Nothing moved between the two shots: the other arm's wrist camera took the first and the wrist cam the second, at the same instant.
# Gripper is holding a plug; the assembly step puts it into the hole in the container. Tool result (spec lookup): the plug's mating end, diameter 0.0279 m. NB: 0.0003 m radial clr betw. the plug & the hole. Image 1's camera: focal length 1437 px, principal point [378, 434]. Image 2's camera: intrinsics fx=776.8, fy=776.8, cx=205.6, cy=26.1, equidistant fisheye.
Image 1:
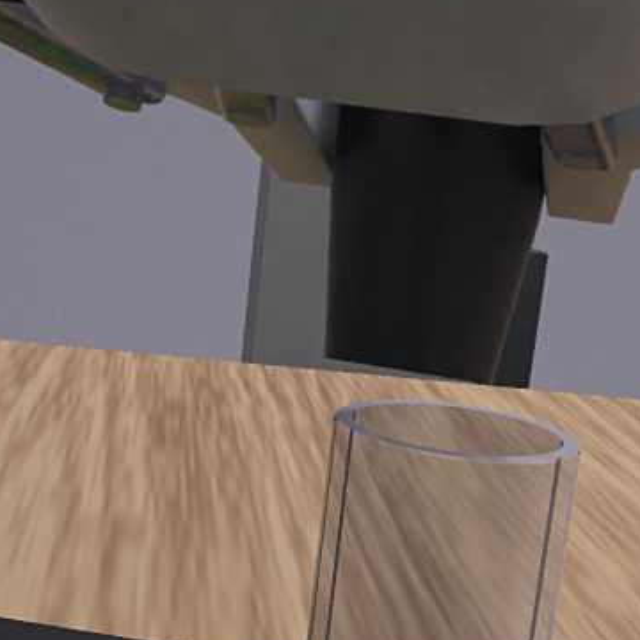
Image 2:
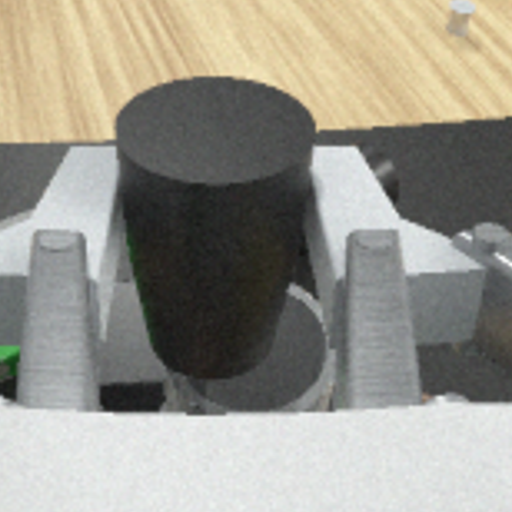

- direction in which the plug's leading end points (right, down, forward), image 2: [-0.01, 0.91, 0.42]
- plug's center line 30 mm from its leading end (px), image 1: [444, 146]
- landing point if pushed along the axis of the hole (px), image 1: [401, 421]
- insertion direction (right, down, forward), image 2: [0.00, 0.82, 0.58]
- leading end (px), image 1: [407, 371]
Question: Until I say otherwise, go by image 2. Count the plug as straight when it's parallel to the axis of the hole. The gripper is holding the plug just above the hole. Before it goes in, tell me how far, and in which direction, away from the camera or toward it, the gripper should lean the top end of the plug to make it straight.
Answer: 11 degrees, toward the camera
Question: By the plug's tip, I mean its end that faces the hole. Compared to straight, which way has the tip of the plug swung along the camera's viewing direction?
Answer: Toward the camera
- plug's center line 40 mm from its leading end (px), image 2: [214, 149]
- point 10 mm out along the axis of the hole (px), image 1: [467, 354]
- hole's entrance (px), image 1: [457, 428]
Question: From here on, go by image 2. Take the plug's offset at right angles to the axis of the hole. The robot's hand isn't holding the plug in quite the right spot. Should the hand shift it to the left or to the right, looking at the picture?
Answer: It should shift it to the right.
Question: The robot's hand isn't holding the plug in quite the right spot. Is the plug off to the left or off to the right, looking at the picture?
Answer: It's off to the left.
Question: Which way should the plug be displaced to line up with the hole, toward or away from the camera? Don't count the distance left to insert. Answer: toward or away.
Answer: away
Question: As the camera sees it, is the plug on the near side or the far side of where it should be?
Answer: the near side
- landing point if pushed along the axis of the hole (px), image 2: [211, 351]
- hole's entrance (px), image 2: [251, 344]
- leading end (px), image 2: [211, 332]
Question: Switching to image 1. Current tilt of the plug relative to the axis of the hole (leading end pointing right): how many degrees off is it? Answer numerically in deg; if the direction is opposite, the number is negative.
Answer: -2
